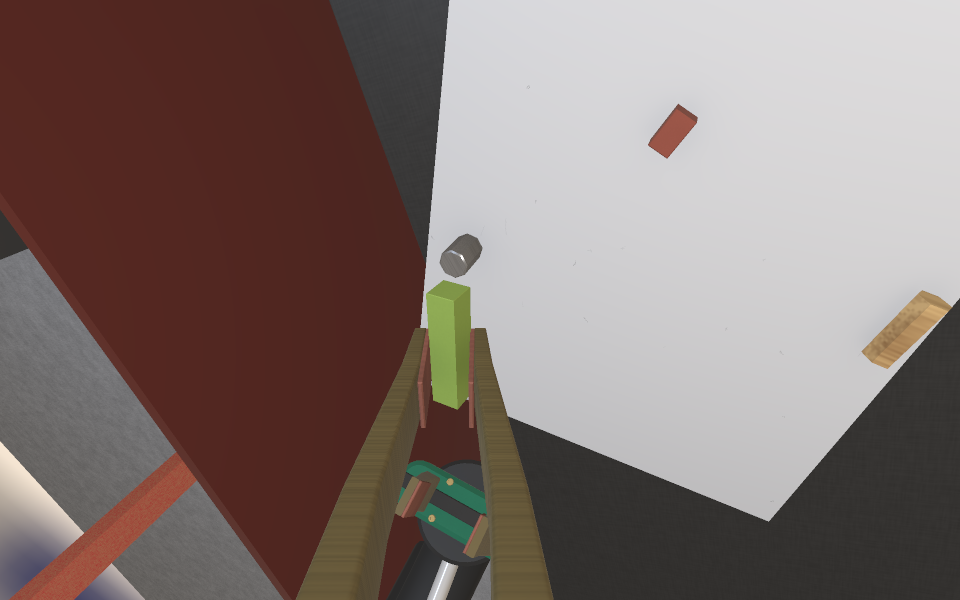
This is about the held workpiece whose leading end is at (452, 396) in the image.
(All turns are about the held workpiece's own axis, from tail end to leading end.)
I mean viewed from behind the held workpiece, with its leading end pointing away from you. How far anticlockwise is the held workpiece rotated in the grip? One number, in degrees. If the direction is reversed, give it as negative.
-29

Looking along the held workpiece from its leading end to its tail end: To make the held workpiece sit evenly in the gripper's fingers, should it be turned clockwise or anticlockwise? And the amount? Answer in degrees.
29° clockwise

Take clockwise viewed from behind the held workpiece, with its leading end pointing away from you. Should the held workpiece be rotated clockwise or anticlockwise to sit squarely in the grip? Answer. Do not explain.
Anticlockwise
